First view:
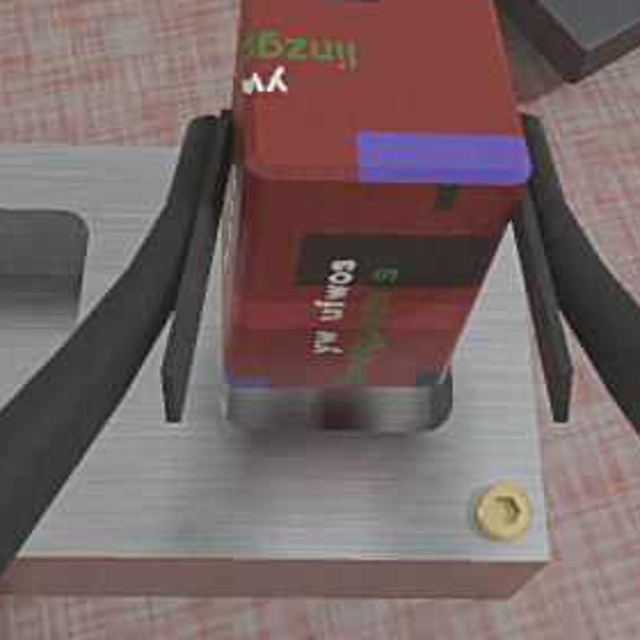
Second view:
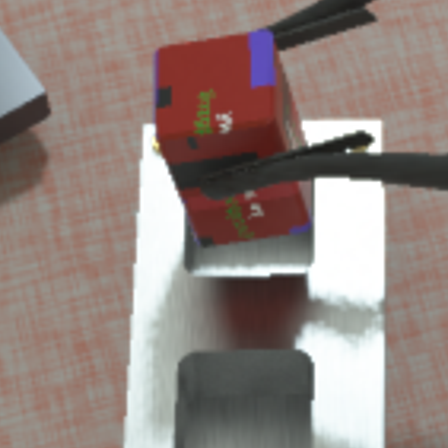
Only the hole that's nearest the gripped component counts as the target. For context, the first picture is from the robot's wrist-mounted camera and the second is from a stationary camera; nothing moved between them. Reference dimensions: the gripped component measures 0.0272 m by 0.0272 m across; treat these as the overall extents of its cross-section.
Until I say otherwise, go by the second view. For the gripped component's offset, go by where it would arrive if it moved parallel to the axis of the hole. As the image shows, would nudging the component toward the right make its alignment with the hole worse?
Yes

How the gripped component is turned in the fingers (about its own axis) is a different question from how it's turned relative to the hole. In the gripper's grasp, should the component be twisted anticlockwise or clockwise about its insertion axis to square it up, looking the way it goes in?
Clockwise

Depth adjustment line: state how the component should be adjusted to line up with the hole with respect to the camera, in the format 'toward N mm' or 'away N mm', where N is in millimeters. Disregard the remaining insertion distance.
away 1.9 mm

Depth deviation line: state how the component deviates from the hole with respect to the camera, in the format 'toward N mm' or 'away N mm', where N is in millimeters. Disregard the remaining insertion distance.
toward 1.9 mm

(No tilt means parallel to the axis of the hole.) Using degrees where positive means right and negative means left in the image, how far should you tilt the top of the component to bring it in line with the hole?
8°

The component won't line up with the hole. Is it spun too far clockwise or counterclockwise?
It's spun 3° too far counterclockwise.

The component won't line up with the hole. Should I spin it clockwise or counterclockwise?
Spin it 3° clockwise.

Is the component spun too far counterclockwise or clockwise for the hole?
Counterclockwise

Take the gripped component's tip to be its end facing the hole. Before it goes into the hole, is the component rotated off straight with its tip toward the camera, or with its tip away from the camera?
It's rotated with its tip toward the camera.

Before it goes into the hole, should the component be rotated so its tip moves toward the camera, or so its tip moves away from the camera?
It should be rotated so its tip moves away from the camera.

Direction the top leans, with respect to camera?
Away from the camera.
